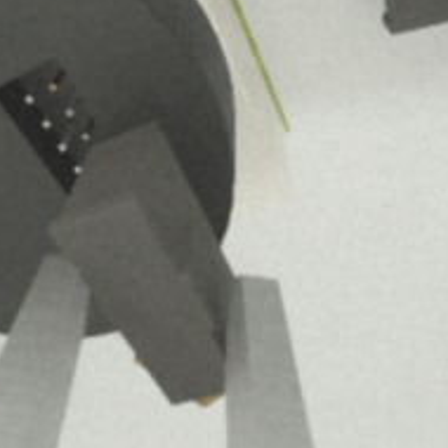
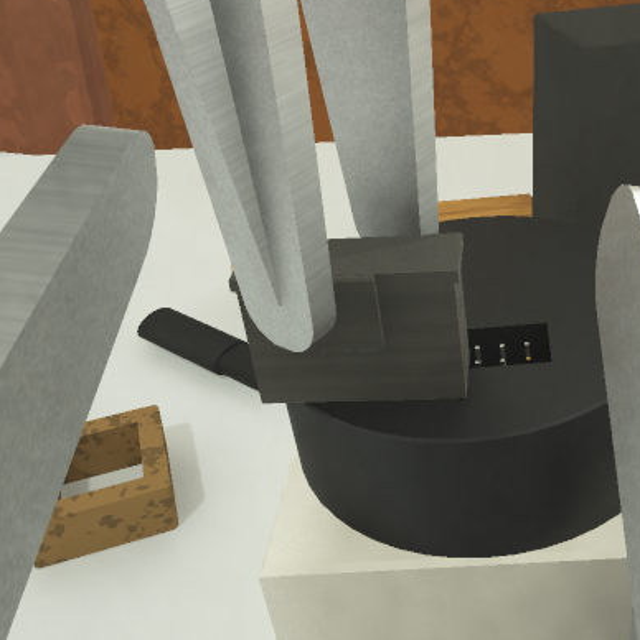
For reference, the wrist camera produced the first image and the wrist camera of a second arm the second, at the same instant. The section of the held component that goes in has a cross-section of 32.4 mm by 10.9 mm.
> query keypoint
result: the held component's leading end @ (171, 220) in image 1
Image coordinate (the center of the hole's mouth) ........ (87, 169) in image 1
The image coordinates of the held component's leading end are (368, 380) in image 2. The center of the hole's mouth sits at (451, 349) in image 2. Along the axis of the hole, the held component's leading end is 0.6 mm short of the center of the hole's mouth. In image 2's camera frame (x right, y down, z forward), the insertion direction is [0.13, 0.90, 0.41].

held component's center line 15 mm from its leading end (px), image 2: (355, 302)
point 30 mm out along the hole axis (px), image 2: (427, 188)
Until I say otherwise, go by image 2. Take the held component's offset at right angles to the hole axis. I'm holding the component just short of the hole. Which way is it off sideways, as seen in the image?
Left.
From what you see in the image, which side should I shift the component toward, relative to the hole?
The right
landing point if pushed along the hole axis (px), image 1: (171, 218)
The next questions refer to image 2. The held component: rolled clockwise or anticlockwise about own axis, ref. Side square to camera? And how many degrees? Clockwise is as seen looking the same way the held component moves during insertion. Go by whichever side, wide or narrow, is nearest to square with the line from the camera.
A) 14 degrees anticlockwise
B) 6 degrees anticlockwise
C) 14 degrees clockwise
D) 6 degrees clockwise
C
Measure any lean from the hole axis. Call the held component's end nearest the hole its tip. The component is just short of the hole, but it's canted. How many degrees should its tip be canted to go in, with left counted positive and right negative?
-2°
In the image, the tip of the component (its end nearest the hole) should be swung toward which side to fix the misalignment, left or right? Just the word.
right
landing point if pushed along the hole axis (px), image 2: (368, 383)
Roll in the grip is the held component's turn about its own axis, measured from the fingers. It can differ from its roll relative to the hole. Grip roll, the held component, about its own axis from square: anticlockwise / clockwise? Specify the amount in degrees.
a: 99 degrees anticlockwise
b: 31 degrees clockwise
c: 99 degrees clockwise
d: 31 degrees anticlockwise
d
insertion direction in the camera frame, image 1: [0.06, -0.65, 0.76]
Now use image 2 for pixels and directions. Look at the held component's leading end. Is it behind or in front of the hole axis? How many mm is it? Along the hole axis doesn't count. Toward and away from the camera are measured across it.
5.3 mm in front
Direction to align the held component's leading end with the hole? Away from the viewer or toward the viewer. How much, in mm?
5.3 mm away
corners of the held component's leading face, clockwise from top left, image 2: (278, 362), (469, 357), (466, 399), (262, 404)
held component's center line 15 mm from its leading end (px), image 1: (161, 278)
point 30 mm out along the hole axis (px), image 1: (36, 302)
